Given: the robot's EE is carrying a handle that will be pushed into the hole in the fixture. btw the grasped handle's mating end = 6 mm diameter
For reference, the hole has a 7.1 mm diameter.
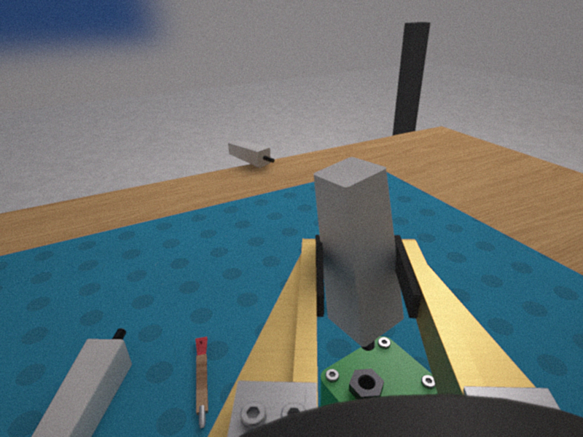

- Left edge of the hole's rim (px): (358, 380)
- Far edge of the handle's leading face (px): (368, 340)
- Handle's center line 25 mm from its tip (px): (363, 300)
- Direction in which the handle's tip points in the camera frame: [0.17, 0.85, 0.49]
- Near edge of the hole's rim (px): (365, 388)
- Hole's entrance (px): (366, 382)
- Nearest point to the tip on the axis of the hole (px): (371, 342)
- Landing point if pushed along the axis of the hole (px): (363, 385)
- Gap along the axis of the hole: 25.6 mm
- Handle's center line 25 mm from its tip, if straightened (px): (372, 300)
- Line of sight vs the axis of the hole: 38 deg
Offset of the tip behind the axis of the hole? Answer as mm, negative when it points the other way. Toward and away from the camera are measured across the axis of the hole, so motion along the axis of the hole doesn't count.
-2.1
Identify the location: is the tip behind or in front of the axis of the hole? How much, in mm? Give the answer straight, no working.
2.1 mm in front
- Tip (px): (368, 345)
